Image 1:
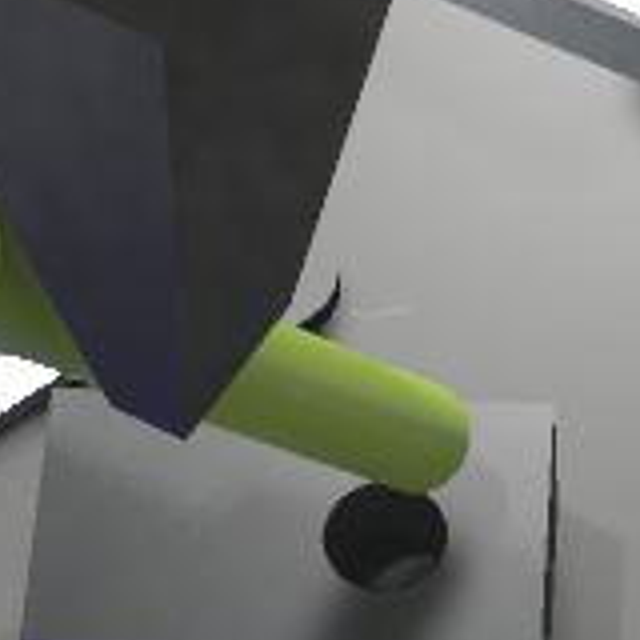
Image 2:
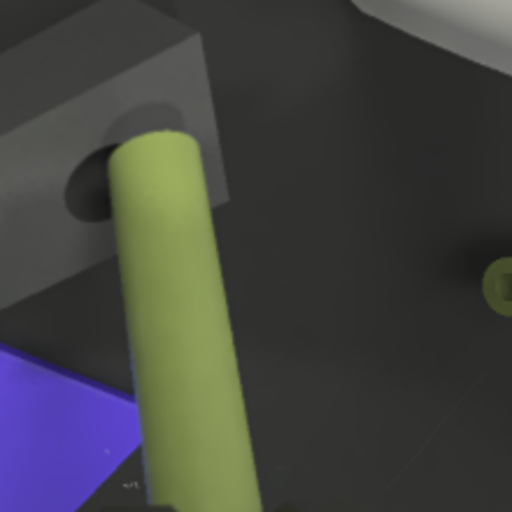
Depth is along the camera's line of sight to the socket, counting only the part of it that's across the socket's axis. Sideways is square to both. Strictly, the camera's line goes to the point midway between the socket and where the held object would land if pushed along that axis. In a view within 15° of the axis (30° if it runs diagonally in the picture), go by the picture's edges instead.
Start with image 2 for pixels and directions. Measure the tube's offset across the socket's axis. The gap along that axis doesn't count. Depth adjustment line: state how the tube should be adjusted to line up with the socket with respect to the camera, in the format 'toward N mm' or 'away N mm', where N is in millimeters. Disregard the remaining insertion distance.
away 4 mm
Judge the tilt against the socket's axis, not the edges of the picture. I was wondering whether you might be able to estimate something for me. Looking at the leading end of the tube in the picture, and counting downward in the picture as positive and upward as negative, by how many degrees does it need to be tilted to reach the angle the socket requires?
+29°
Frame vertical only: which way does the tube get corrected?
Toward the bottom
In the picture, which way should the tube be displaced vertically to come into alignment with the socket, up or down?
Down
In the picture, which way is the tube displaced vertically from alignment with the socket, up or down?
Up
